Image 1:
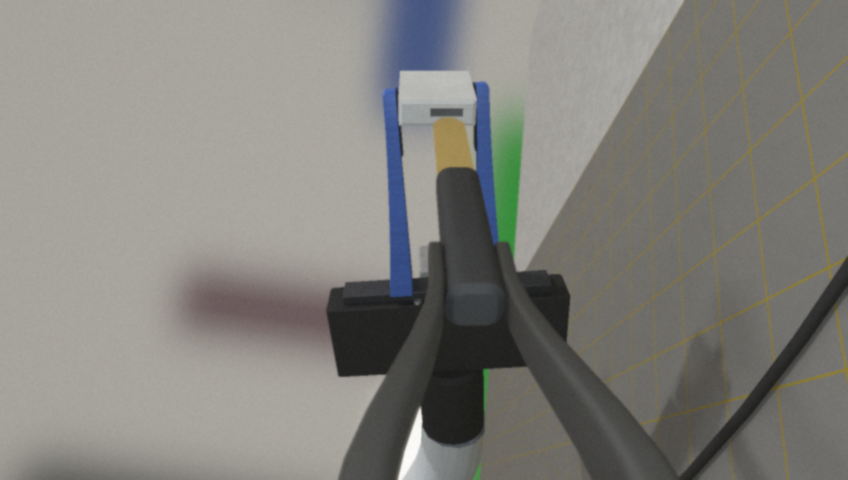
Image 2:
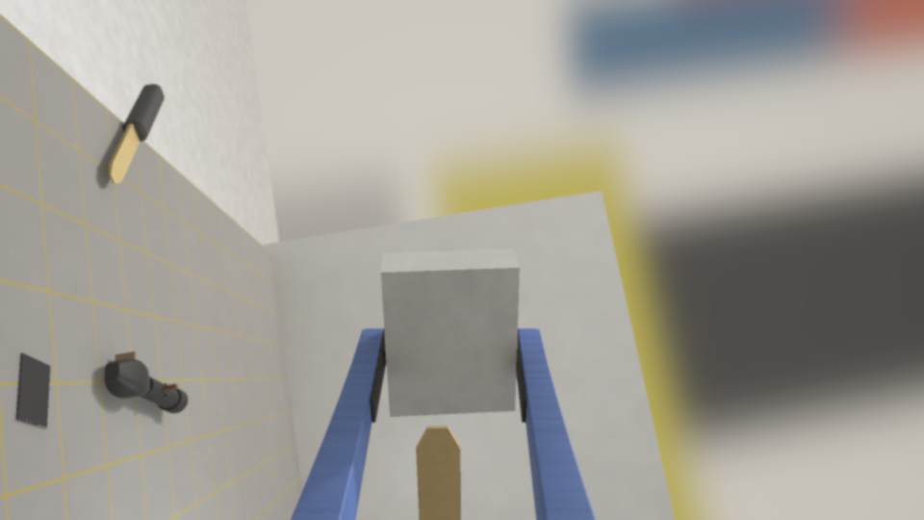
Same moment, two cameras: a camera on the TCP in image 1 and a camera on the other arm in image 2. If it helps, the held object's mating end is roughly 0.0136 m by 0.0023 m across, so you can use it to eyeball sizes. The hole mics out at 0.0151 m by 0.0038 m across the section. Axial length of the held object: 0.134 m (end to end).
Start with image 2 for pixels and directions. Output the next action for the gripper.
It's lined up and straight, so slide it straight in.

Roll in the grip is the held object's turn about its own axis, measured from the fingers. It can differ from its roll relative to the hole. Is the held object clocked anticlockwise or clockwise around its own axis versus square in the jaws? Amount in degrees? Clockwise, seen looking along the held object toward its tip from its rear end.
0°
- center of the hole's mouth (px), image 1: (446, 112)
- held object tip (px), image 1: (447, 118)
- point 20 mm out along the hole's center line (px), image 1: (449, 128)
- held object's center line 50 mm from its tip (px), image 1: (454, 166)
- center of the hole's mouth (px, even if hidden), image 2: (437, 404)
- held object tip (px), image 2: (437, 427)
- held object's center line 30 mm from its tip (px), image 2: (439, 503)
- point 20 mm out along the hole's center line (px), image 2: (438, 458)
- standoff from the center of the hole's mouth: 8.1 mm
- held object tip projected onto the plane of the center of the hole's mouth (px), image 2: (437, 404)
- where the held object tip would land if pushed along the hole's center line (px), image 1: (446, 112)
